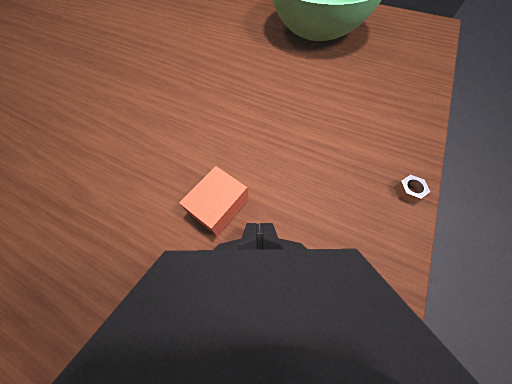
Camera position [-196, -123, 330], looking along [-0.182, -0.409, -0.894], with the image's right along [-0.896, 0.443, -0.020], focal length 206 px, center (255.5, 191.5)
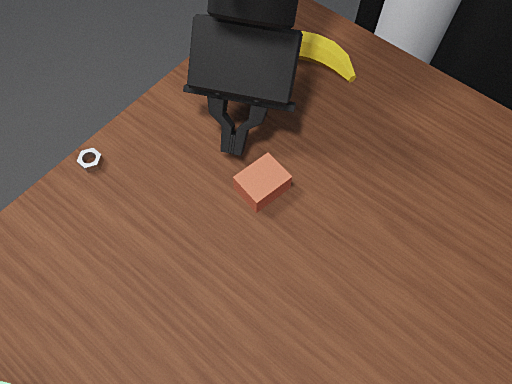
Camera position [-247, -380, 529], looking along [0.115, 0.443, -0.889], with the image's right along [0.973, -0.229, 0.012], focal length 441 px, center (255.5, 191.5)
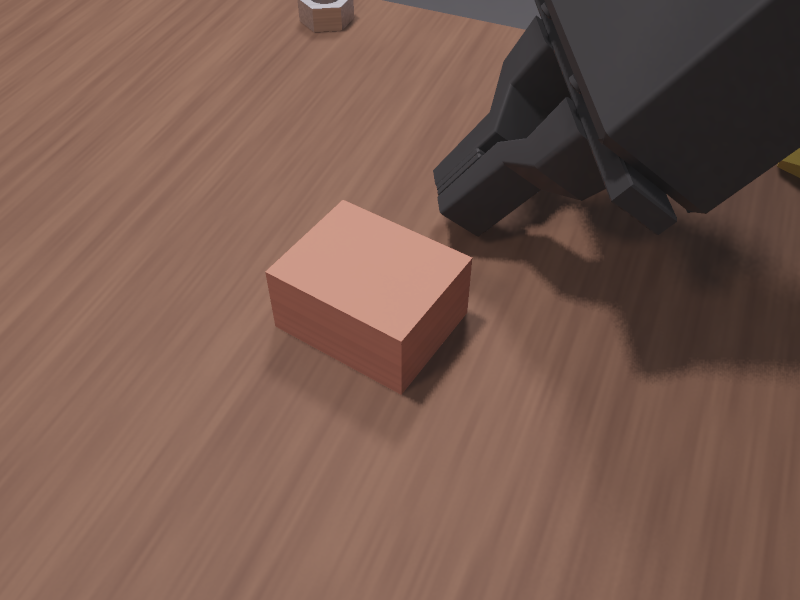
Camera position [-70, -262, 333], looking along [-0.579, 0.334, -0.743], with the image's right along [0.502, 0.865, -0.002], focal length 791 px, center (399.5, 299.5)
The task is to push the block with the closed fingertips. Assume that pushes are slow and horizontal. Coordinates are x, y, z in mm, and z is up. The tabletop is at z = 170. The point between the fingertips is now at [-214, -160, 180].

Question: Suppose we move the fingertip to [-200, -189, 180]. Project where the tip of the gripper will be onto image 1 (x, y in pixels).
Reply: [227, 208]

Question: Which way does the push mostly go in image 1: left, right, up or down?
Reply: left

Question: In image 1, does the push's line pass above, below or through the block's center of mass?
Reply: Through it

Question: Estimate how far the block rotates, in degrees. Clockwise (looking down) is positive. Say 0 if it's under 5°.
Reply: 0
